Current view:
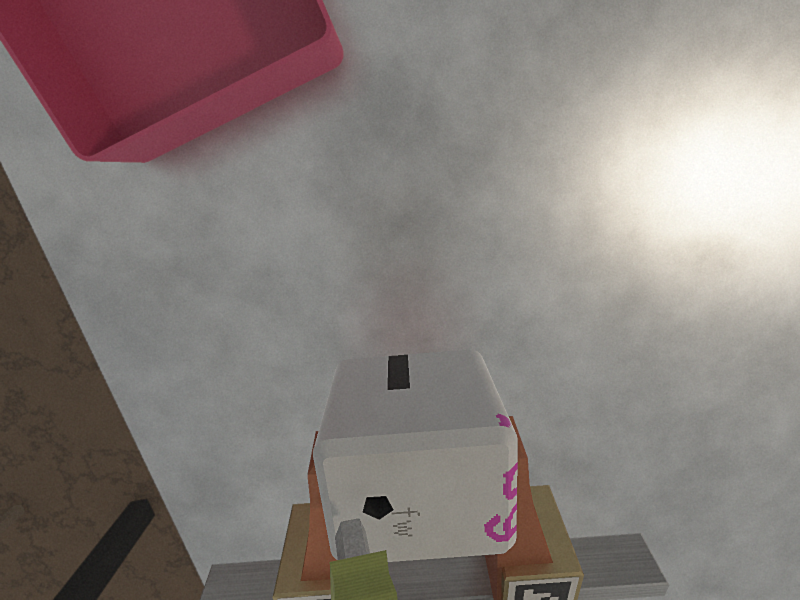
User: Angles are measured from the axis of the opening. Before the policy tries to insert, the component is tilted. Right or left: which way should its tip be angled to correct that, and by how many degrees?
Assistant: Right, 14 degrees
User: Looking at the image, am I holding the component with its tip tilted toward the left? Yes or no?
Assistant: Yes
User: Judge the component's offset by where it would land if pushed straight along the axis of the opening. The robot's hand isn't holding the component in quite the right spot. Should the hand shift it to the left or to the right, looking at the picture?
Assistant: It should shift it to the right.
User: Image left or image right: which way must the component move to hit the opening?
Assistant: Image right
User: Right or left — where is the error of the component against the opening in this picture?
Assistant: Left
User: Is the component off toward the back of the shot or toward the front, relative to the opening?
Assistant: Toward the back
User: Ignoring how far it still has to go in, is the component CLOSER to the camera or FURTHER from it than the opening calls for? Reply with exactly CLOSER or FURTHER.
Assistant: FURTHER
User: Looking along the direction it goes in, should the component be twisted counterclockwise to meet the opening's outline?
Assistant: Yes.
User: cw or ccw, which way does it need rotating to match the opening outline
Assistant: ccw
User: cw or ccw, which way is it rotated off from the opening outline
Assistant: cw
